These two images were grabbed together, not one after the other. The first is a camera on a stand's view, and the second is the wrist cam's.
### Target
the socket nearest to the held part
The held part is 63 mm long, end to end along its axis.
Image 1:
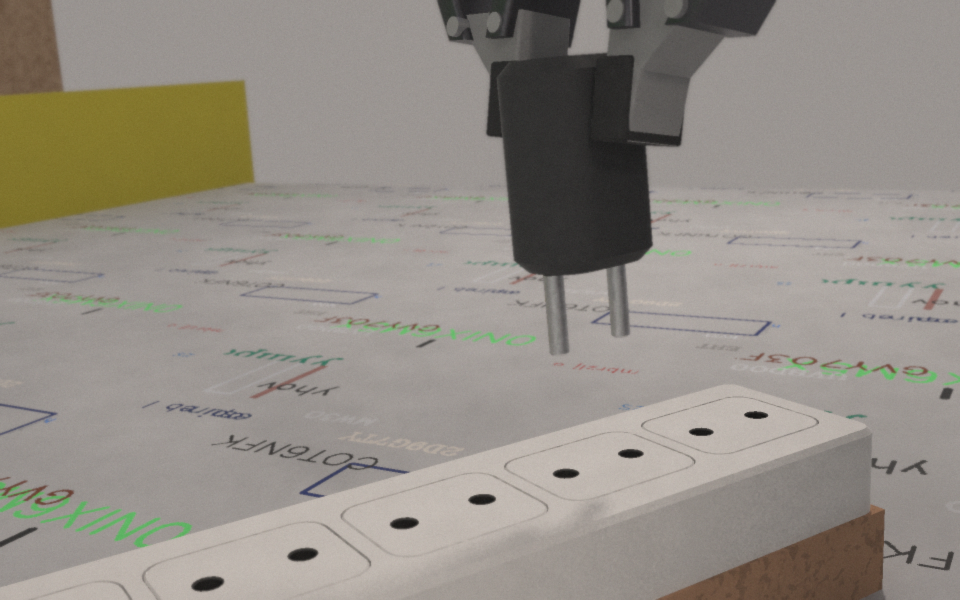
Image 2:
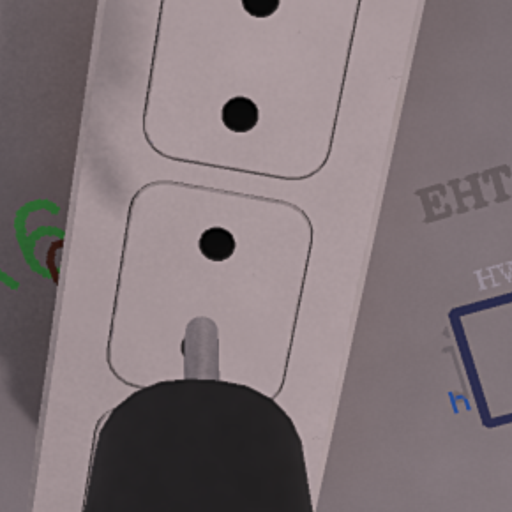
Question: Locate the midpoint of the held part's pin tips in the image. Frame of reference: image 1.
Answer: (591, 345)
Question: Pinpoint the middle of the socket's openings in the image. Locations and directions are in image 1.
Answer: (599, 463)
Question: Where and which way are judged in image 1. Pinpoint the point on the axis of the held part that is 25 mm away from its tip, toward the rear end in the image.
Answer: (582, 234)
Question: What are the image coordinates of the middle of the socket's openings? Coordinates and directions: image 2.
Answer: (207, 296)
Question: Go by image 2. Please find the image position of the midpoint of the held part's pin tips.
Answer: (197, 394)
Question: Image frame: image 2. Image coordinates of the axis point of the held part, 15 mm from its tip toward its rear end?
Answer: (196, 470)
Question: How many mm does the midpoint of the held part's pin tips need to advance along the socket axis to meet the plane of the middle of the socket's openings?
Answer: 28 mm
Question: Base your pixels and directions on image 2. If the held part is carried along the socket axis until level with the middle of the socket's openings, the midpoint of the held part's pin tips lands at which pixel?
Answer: (208, 290)
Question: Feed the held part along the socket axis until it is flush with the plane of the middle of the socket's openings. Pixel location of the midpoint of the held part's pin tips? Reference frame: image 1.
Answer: (595, 464)
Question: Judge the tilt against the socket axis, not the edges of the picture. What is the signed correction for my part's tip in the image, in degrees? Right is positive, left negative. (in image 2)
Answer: 3°
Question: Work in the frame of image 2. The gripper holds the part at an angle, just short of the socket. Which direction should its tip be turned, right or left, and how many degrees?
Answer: Right, 3 degrees
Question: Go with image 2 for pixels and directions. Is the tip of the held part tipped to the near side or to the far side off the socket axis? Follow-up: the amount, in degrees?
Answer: 1 deg to the far side
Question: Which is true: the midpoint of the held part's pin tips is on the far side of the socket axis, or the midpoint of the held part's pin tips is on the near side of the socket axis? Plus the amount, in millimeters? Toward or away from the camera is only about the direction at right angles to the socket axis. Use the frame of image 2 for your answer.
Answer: 1 mm to the near side
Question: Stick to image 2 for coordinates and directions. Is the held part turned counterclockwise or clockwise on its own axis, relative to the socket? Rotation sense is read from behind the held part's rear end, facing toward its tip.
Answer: Counterclockwise
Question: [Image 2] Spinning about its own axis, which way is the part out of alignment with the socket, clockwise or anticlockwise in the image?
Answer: It's out anticlockwise.
